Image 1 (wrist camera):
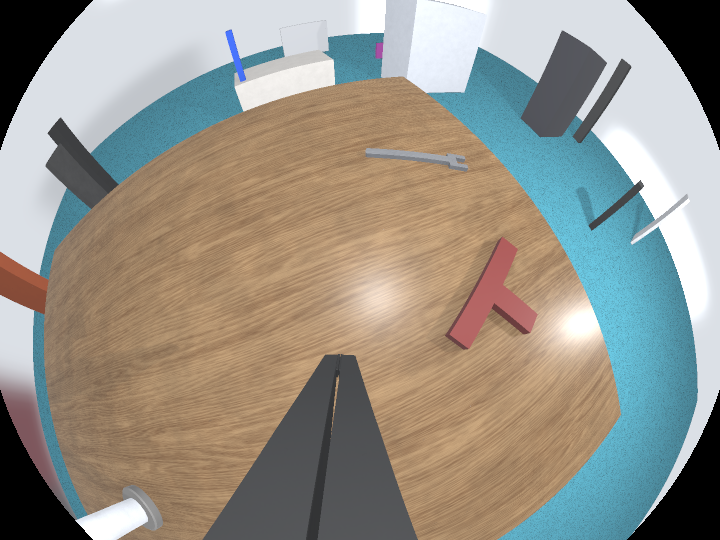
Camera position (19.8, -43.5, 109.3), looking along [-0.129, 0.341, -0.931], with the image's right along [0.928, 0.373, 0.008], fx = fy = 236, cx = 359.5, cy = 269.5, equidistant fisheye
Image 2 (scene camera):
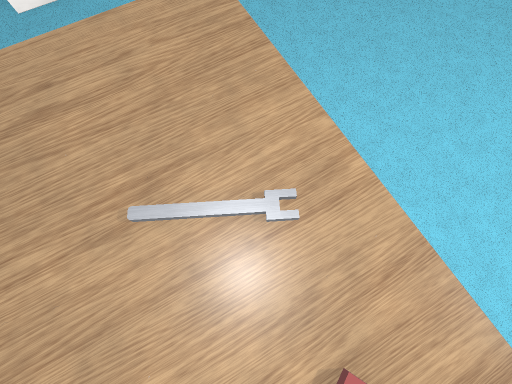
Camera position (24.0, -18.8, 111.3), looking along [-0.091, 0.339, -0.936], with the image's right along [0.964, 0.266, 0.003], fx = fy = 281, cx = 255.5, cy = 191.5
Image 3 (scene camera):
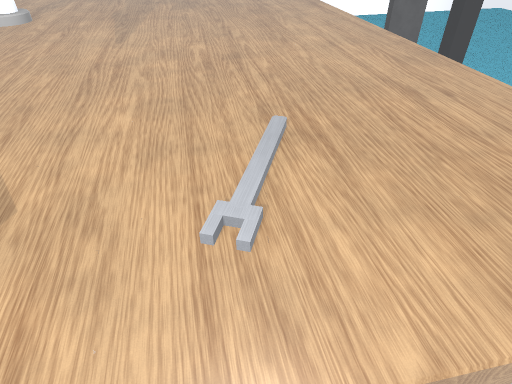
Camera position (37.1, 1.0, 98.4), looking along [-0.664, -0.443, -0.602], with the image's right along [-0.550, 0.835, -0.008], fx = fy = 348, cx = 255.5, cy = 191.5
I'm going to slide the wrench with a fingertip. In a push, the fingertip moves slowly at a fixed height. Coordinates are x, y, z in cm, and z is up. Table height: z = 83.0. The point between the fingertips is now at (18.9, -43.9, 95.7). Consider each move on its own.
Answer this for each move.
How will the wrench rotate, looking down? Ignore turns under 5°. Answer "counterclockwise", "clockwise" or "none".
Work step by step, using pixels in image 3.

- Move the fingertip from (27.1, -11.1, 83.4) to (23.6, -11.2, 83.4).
Center of mass: (256, 171)
Path: (181, 241) to (216, 209)
The line of the push goes through the center of mass.
That leaves almost no lever to turn it.
Answer: none

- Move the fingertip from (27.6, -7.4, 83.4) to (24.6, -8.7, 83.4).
Center of mass: (256, 171)
Path: (225, 273) to (238, 232)
Looking along the push, its line passes 0.1 cm right of the center of mass.
That leaves almost no lever to turn it.
Answer: none

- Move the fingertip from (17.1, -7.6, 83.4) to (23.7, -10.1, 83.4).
Center of mass: (256, 171)
Path: (307, 179) to (228, 215)
Looking along the push, its line passes 3.1 cm left of the center of mass.
Pushing on the left turns it clockwise.
Answer: clockwise

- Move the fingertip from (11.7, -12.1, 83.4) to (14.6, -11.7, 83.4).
Center of mass: (256, 171)
Path: (290, 135) to (277, 150)
Looking along the push, its line passes 0.2 cm left of the center of mass.
That leaves almost no lever to turn it.
Answer: none
